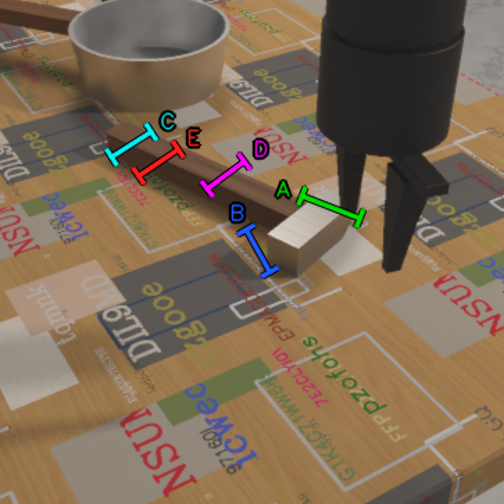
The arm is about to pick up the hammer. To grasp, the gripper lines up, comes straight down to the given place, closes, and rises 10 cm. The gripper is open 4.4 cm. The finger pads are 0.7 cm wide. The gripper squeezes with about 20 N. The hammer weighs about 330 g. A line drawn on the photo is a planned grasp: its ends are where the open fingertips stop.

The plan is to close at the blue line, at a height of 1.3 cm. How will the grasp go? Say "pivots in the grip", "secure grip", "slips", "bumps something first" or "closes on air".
closes on air
